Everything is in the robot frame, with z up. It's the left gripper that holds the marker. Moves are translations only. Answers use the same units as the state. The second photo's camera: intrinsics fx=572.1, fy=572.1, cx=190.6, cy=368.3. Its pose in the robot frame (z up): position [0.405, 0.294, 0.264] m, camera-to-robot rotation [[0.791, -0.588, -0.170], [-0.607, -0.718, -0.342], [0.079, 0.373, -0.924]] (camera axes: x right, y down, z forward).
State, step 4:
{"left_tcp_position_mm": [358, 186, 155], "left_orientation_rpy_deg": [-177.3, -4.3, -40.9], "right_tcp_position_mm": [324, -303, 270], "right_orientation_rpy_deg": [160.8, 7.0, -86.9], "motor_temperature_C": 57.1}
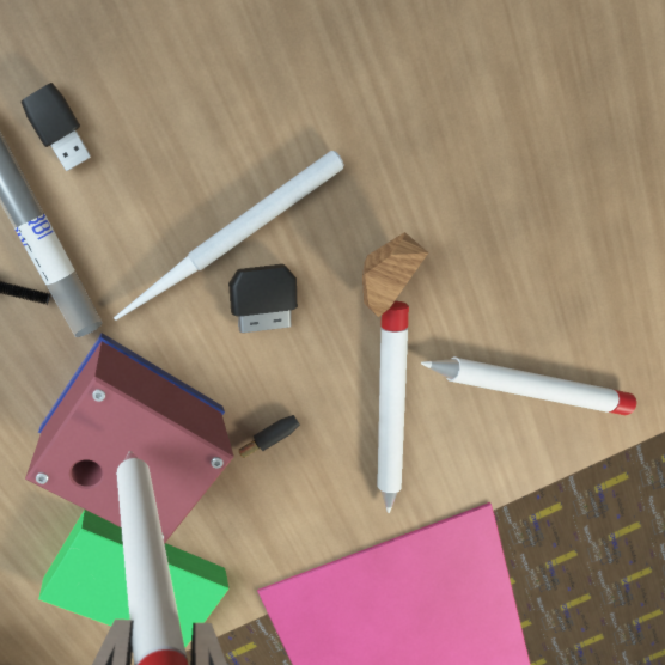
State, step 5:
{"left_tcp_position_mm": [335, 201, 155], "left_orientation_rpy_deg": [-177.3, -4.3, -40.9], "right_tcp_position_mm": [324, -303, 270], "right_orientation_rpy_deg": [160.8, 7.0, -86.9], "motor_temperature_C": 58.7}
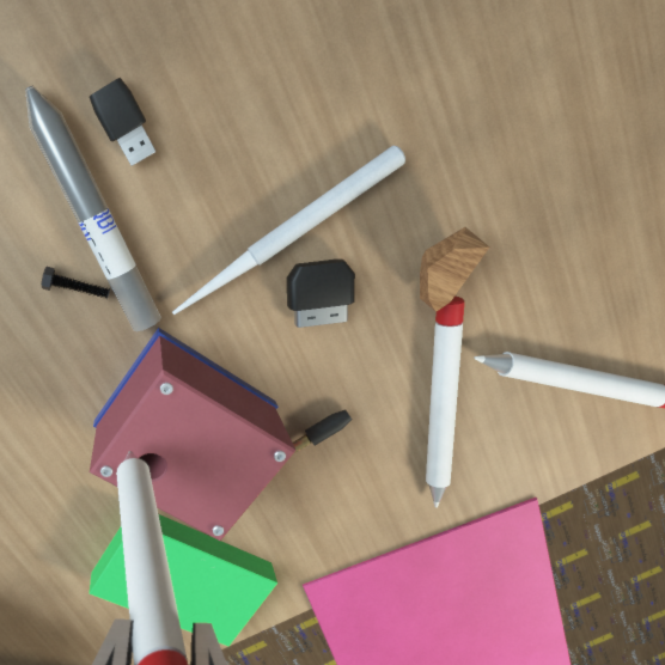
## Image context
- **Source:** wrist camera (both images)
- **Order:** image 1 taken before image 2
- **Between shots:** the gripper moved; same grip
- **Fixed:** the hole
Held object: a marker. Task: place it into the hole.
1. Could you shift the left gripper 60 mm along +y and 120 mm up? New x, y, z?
[335, 261, 275]

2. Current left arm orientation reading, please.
[-177.3, -4.3, -40.9]

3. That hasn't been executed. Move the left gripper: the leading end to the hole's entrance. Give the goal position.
[334, 187, 149]
